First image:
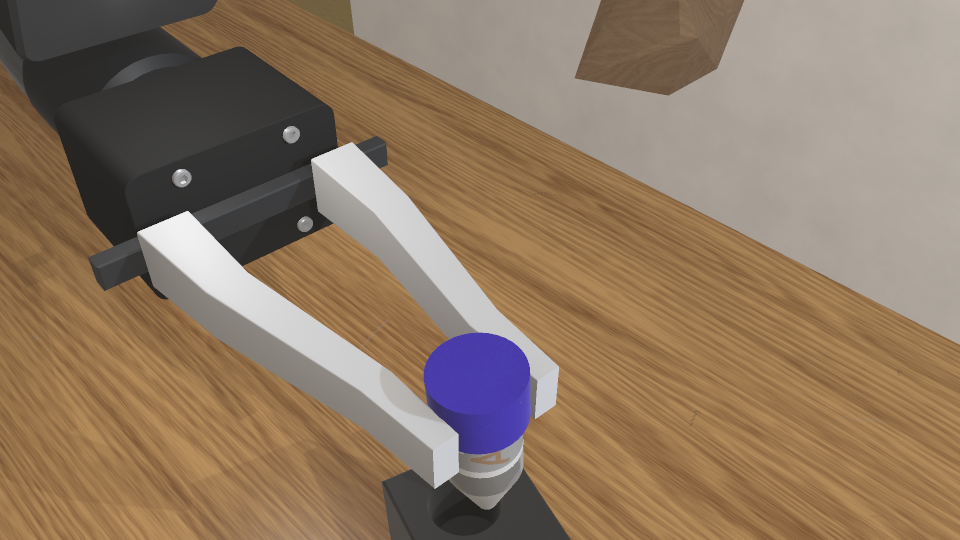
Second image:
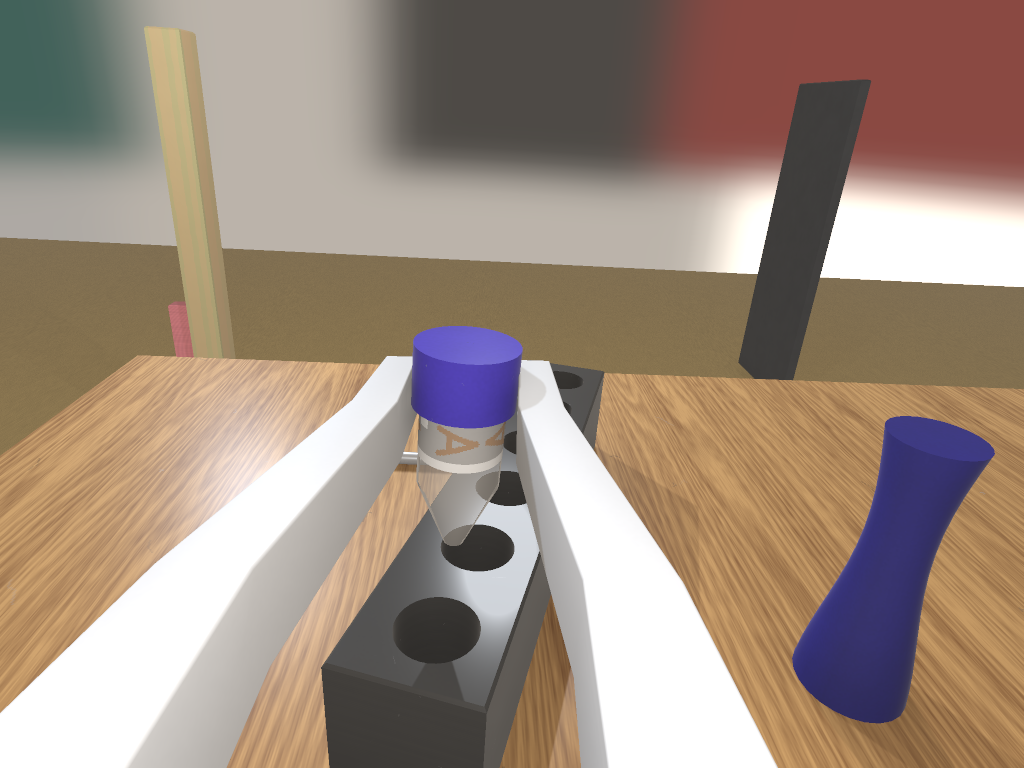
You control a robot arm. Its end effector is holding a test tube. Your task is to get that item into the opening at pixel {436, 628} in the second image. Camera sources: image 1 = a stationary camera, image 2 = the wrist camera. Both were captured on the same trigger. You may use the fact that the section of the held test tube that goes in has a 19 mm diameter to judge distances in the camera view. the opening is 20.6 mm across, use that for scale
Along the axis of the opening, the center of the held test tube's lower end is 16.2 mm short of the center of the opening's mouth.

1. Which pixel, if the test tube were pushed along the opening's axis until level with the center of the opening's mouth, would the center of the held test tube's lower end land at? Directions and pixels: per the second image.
(451, 592)
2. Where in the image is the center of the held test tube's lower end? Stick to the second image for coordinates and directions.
(453, 539)
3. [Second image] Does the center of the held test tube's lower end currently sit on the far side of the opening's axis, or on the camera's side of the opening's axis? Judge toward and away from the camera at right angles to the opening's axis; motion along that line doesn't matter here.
far side
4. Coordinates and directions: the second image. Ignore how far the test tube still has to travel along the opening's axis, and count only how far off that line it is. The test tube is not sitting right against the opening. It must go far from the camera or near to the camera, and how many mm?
Near to the camera, by 11.8 mm.
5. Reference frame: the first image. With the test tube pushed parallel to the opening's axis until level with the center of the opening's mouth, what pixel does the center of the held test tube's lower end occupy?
(487, 536)
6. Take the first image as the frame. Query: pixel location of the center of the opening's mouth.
(465, 502)
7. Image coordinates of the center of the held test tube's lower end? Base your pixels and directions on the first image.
(486, 501)
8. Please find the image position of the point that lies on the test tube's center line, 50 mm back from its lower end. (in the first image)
(476, 372)
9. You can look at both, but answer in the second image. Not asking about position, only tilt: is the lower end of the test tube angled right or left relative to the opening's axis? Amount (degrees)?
left, 2 degrees
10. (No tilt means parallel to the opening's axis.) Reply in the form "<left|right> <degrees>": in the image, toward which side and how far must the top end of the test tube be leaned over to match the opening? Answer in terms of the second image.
left 2
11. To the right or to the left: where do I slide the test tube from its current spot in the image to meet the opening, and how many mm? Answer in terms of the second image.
To the left, 3.4 mm
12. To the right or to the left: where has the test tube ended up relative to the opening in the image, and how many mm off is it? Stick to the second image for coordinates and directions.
To the right, 3.4 mm
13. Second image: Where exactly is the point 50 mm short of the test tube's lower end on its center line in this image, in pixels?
(468, 345)
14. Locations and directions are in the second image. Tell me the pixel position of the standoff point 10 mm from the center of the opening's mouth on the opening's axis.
(437, 594)
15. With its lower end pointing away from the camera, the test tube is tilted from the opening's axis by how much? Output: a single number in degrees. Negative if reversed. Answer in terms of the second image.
0
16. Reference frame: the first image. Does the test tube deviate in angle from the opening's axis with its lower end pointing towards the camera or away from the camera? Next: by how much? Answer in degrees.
away, 1 degree
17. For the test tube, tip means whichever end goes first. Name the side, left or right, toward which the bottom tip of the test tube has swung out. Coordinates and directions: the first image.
right
